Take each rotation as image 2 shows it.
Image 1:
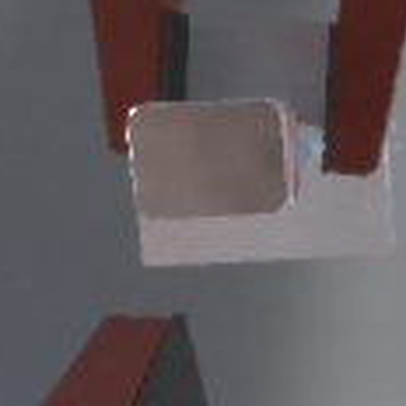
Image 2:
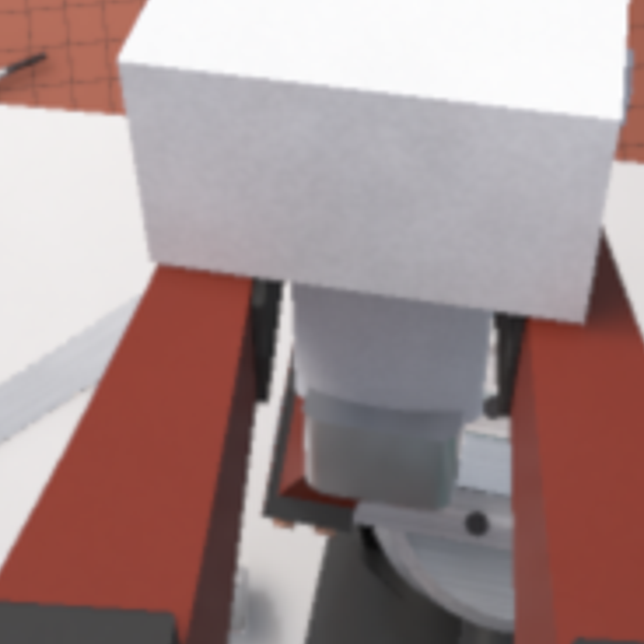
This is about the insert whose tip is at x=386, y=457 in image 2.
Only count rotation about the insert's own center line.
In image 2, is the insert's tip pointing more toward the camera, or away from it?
away
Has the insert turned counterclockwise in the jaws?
no
